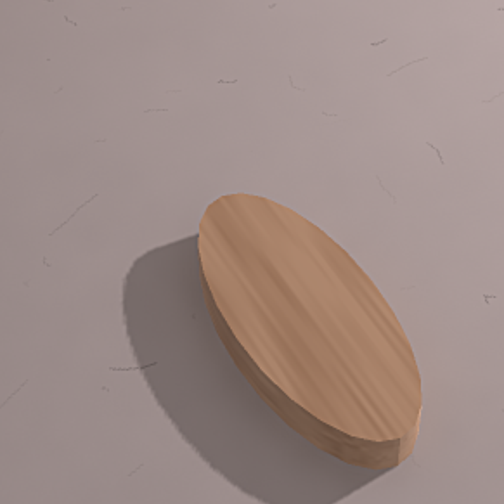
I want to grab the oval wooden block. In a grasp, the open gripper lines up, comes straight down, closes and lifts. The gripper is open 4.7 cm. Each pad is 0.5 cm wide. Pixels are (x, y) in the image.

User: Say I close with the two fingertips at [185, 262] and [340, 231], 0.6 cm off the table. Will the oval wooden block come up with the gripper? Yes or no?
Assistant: Yes
